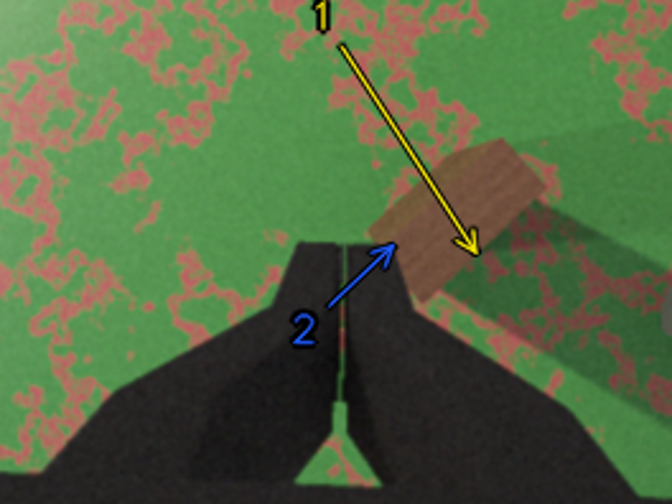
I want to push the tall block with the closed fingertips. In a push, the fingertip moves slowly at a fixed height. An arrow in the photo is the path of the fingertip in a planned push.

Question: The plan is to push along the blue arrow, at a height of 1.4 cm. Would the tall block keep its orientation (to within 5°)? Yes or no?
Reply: Yes
